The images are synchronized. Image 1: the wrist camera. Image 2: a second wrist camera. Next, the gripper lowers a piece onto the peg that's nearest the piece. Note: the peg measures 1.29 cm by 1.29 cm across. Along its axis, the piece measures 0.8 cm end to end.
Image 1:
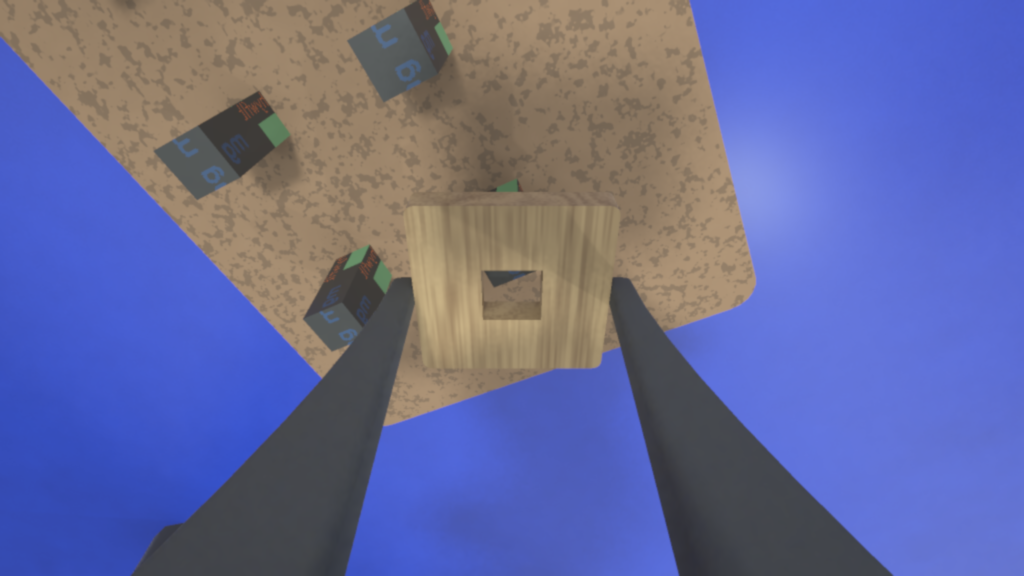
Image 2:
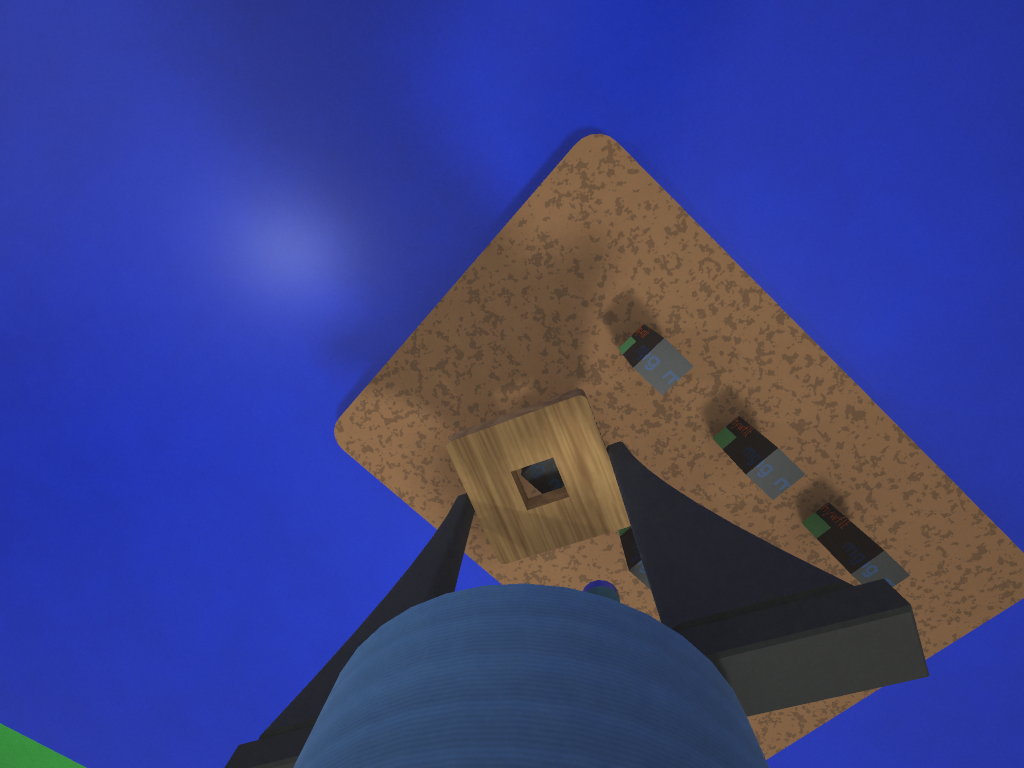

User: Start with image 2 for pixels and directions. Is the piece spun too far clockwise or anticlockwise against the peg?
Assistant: clockwise

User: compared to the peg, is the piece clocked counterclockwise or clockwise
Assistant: clockwise

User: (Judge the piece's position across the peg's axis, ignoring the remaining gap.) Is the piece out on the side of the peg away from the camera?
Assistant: No

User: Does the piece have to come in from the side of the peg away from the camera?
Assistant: No

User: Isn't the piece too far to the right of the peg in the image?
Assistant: No

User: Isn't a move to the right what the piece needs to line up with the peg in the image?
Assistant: Yes
